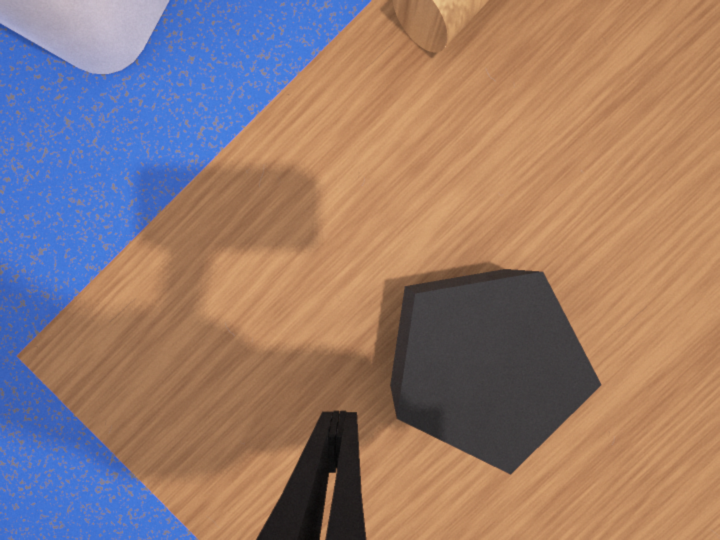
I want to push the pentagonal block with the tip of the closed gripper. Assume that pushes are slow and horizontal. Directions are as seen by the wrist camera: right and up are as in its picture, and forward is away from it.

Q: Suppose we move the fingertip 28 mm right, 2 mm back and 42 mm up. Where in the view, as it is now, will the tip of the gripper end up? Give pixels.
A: (411, 318)

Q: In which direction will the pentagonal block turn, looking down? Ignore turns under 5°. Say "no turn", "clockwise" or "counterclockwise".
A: clockwise
